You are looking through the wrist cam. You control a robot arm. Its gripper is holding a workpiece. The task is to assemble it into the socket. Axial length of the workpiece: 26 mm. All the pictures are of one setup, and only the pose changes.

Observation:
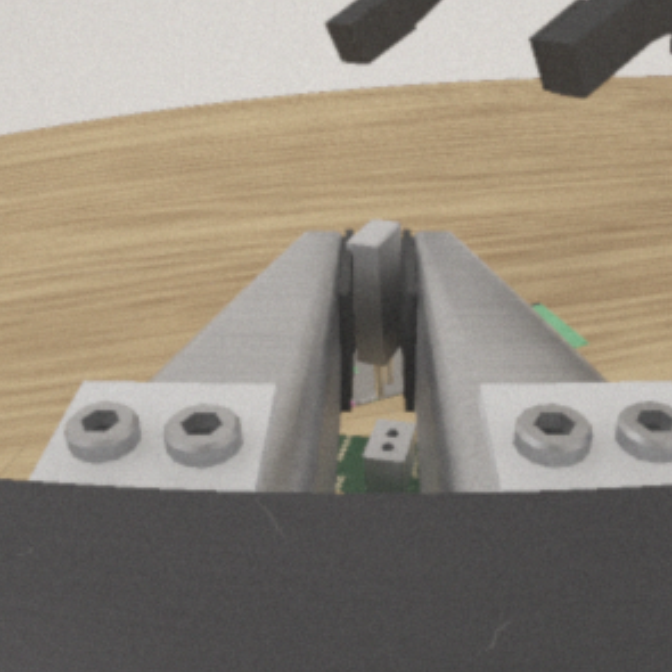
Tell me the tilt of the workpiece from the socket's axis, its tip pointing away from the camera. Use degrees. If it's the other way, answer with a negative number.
1.1
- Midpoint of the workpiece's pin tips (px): (384, 388)

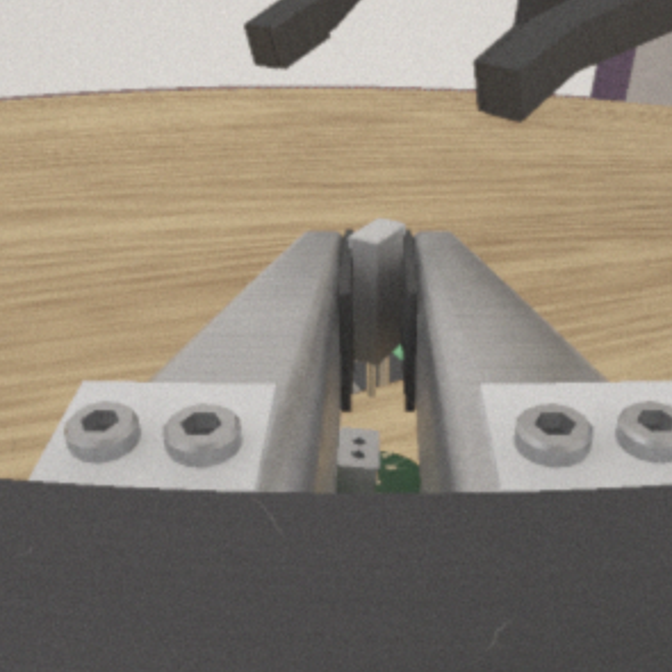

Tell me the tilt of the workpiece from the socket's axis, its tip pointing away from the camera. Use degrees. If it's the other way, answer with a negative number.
0.7
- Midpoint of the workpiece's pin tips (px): (377, 389)

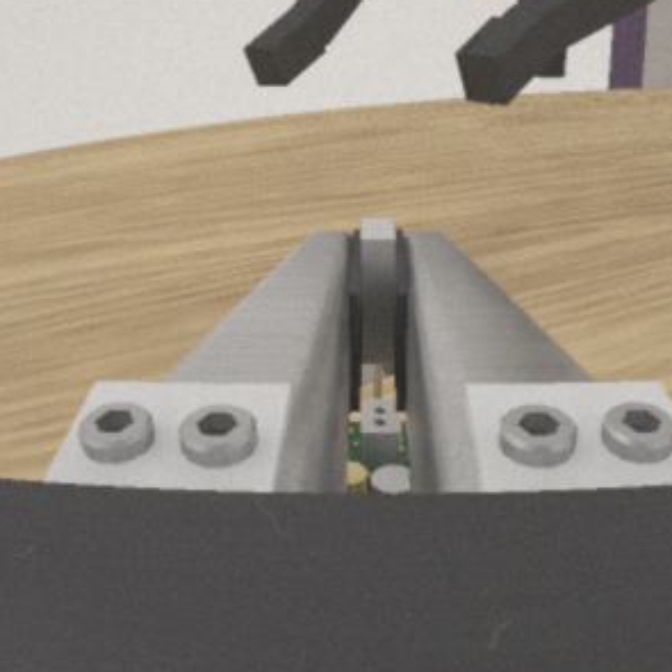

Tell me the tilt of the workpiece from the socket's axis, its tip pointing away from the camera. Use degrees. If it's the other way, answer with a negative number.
0.0
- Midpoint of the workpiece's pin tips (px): (378, 390)

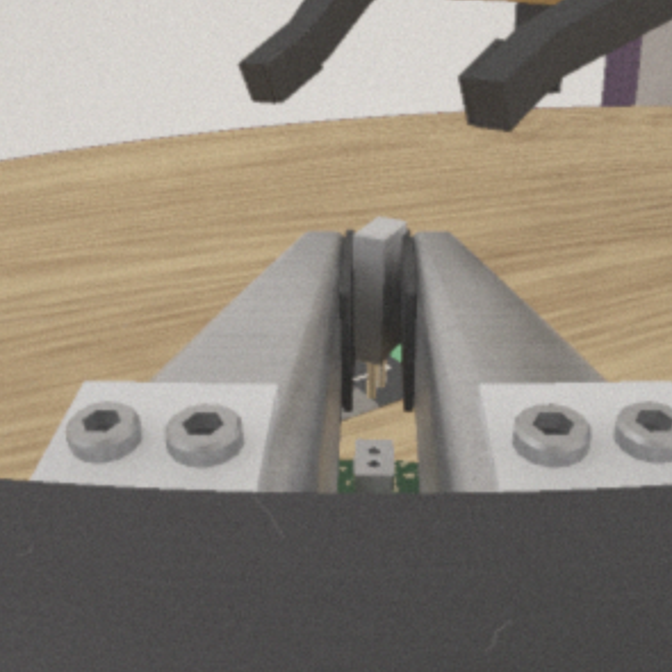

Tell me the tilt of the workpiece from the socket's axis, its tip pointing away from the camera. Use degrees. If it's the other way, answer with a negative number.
0.0
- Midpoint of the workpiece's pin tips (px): (376, 390)

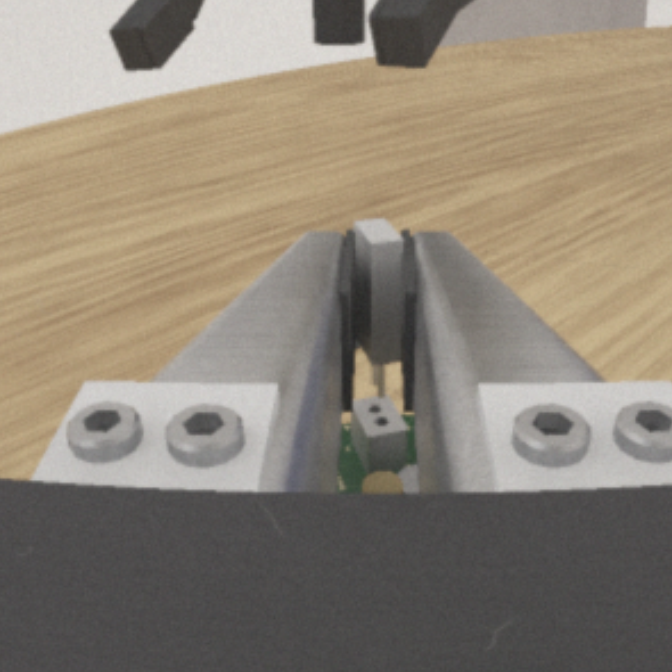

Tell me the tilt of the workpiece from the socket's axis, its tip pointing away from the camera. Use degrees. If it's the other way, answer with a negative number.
0.0
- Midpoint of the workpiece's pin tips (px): (378, 389)

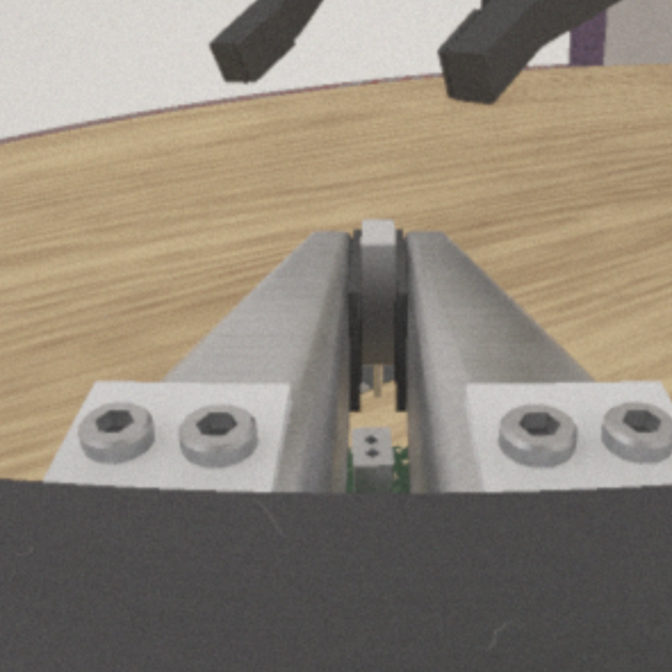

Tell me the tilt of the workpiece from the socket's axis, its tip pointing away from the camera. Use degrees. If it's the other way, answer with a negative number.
1.4
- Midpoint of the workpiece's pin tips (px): (377, 388)

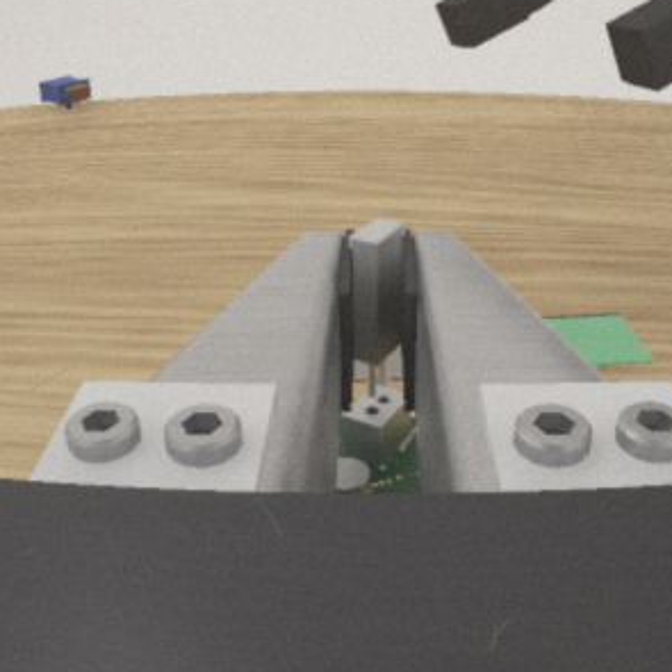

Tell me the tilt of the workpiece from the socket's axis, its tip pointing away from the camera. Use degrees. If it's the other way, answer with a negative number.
0.2
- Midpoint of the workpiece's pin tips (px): (377, 389)
